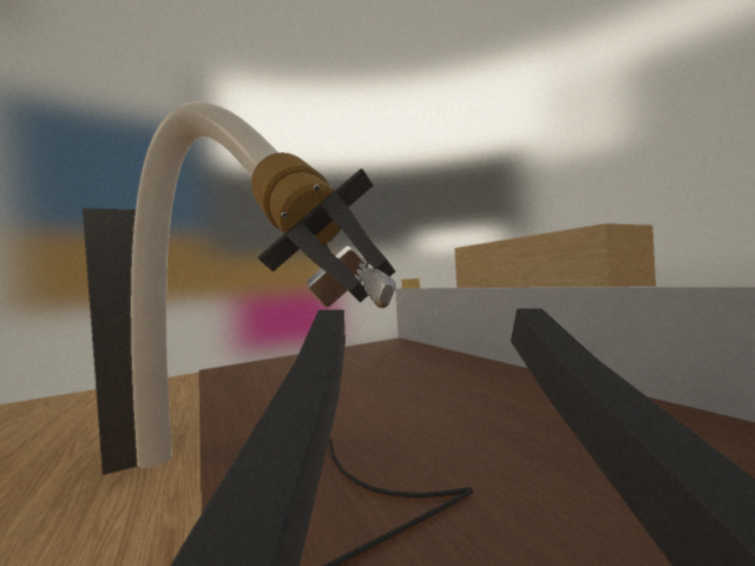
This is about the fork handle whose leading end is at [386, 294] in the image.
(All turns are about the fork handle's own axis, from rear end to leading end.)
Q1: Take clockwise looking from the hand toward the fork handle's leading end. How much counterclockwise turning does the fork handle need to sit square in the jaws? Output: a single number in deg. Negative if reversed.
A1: 28.6
